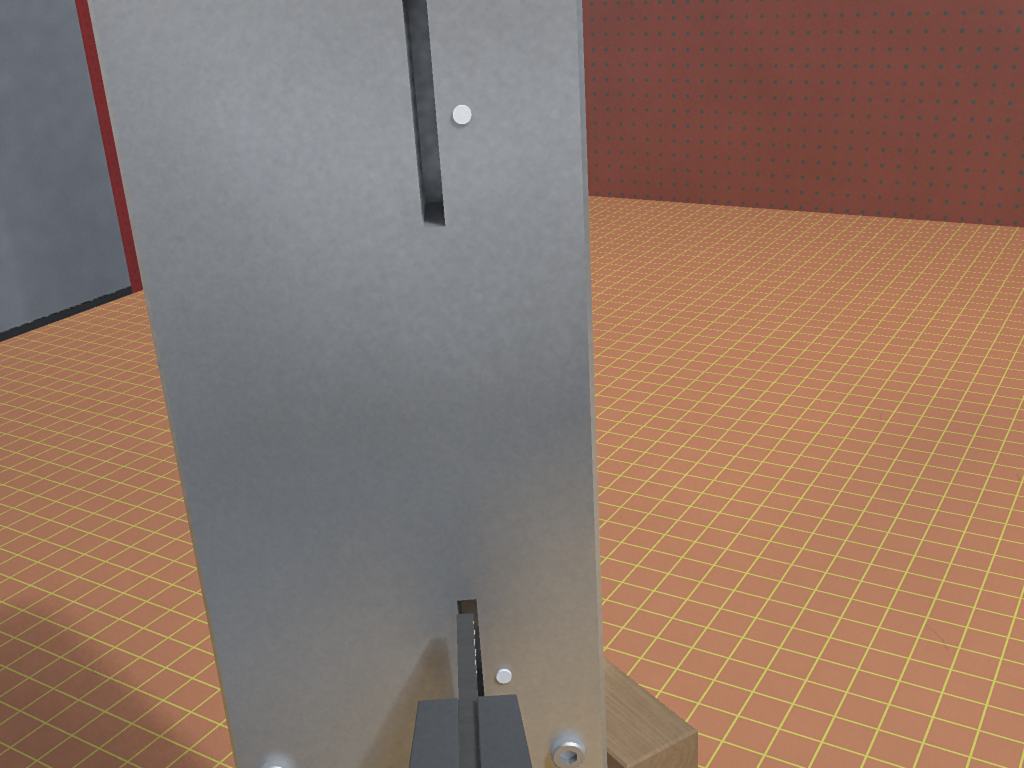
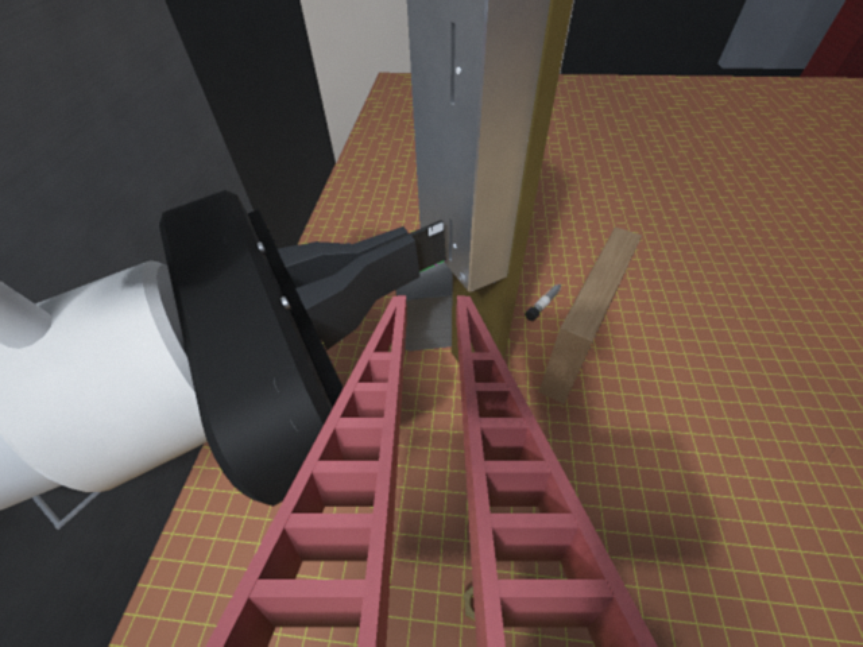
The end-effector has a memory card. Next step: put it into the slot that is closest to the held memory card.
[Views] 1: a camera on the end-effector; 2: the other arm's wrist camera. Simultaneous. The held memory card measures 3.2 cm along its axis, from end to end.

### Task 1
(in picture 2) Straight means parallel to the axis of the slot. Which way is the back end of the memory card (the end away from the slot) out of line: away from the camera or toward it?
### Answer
Away from the camera

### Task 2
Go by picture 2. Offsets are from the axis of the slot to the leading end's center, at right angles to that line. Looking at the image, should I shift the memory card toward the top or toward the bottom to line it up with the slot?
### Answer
Shift it toward the bottom of the image.

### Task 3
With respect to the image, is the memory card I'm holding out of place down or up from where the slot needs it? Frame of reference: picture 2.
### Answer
up

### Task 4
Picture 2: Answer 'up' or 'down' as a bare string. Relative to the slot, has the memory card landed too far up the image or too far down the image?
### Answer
up

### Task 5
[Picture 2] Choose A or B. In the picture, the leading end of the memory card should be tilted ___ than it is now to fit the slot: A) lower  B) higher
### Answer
A

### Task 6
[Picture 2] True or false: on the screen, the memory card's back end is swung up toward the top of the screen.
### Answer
False

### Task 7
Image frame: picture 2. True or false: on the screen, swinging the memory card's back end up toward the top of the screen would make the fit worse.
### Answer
False
